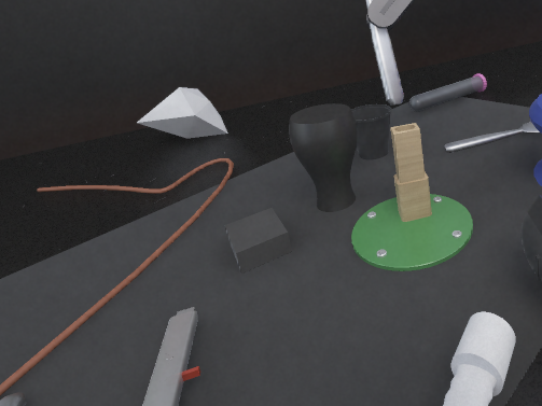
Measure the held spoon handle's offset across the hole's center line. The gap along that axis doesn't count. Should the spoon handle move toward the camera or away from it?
away
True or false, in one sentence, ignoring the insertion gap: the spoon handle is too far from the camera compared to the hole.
False, it is not too far from the camera.
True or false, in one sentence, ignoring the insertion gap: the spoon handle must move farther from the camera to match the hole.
True, it must move farther from the camera.
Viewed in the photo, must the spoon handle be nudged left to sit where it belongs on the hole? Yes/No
No
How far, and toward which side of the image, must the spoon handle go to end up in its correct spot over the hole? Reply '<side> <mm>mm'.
right 3.5mm
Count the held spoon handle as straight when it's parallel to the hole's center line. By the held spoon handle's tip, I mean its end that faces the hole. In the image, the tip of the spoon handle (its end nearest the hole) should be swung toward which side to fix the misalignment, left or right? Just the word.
left
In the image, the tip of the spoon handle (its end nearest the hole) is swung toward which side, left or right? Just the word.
right
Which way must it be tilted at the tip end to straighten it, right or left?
left
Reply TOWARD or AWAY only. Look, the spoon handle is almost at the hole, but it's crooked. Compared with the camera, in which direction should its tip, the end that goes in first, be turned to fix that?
AWAY
